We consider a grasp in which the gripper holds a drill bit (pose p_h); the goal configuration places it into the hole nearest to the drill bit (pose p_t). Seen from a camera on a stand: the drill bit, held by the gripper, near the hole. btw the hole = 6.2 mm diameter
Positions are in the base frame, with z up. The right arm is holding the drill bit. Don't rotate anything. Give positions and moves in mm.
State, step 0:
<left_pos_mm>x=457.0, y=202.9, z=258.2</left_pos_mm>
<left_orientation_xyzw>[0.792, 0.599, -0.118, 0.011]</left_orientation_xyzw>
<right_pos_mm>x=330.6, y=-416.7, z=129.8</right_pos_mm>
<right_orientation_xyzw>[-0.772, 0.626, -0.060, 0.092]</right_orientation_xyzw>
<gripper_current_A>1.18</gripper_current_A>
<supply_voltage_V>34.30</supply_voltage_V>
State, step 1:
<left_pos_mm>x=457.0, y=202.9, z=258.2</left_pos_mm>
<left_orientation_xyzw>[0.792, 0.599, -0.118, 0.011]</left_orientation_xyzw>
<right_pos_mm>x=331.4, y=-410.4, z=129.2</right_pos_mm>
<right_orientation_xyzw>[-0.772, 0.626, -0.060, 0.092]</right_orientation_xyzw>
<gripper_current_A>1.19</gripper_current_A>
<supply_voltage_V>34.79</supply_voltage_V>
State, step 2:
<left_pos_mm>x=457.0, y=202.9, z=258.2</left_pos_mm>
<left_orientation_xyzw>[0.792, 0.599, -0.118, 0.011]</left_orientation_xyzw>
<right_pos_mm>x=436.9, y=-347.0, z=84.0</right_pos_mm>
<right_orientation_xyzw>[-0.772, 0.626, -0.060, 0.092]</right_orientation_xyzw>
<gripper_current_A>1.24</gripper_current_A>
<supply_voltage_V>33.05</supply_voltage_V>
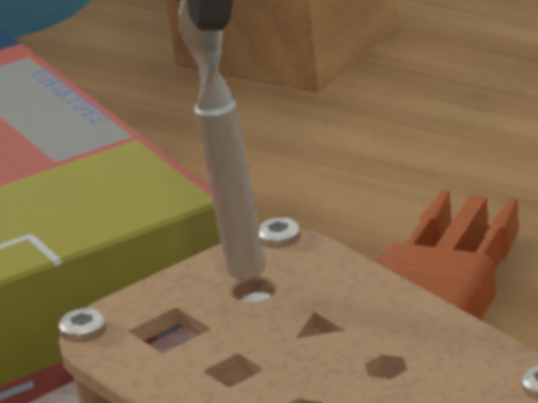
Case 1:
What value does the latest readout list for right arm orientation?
[-0.772, 0.626, -0.060, 0.092]

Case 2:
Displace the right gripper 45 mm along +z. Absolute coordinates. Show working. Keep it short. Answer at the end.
Now at x=436.9, y=-347.0, z=84.0
Move by x=0.0, y=0.0, z=45.0
x: 436.9 + 0.0 = 436.9
y: -347.0 + 0.0 = -347.0
z: 84.0 + 45.0 = 129.0
Answer: x=436.9, y=-347.0, z=129.0
